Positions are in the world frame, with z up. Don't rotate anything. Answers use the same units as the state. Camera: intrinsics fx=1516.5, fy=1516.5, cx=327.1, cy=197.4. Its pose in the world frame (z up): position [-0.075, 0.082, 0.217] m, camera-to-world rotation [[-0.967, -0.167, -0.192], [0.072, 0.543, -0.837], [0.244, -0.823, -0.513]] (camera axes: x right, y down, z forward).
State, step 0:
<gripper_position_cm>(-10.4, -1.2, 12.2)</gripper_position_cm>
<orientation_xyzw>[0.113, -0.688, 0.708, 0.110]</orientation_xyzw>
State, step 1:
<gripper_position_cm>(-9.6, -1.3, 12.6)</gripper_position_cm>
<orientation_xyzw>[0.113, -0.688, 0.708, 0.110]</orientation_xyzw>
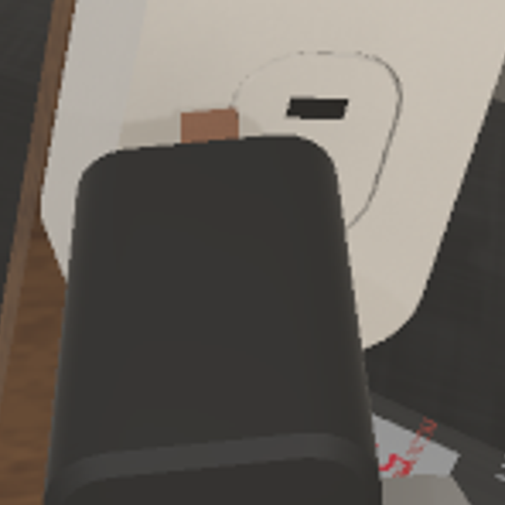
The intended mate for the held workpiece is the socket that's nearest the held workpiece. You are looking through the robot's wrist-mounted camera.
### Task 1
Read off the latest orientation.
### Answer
[0.113, -0.688, 0.708, 0.110]

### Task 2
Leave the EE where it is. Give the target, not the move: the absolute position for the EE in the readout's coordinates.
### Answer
(-9.6, -1.3, 12.6)

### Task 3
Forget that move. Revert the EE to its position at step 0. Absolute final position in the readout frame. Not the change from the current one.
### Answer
(-10.4, -1.2, 12.2)

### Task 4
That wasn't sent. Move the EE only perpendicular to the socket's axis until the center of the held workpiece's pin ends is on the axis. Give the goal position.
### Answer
(-10.9, -1.7, 12.4)
